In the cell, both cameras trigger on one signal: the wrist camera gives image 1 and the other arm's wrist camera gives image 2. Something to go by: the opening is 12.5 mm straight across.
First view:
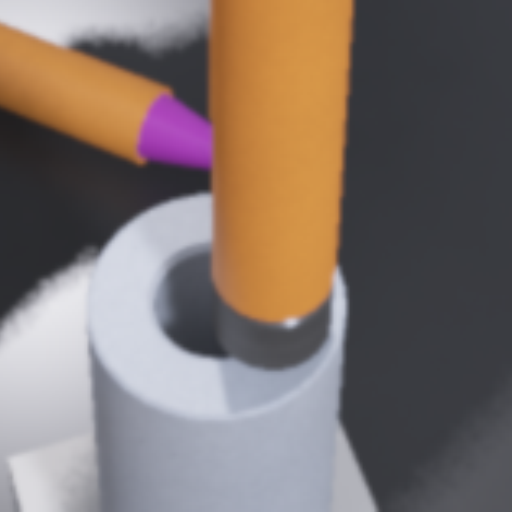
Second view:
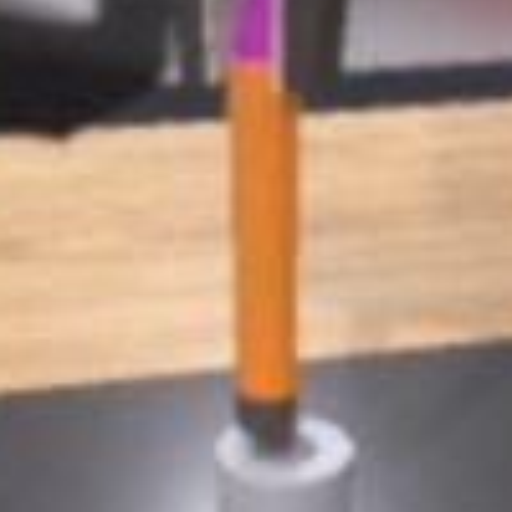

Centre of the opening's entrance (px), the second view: (284, 447)

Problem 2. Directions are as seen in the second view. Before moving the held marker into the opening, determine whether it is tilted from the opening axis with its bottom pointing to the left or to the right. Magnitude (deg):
0°
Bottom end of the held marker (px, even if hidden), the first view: (271, 322)
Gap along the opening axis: 1.2 mm
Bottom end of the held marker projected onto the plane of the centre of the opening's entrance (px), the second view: (267, 432)

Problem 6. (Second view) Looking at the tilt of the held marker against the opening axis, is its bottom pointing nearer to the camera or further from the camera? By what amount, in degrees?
0°

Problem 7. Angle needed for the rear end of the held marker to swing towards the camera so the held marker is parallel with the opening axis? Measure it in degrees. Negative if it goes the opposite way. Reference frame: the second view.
0
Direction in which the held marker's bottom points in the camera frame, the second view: [0.01, 0.86, 0.50]
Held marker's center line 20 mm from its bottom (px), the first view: (275, 194)

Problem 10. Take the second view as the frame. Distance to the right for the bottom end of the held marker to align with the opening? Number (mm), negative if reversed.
3.2

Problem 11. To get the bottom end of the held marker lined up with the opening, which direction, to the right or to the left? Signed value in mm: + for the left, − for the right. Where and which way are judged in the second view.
-3.2
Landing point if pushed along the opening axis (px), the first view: (271, 329)
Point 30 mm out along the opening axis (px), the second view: (283, 299)
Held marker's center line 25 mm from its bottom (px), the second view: (265, 307)
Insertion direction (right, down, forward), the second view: [0.01, 0.86, 0.50]

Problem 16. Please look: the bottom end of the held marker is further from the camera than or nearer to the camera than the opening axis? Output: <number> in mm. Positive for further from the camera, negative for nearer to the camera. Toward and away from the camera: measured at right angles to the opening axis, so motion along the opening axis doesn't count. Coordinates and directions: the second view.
5.7

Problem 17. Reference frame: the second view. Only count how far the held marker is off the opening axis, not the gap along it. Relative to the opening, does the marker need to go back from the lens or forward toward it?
Forward toward the lens, 5.7 mm.
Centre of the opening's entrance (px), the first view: (215, 299)
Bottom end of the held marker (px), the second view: (267, 427)

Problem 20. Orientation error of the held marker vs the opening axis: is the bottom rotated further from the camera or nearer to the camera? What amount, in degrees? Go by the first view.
0°
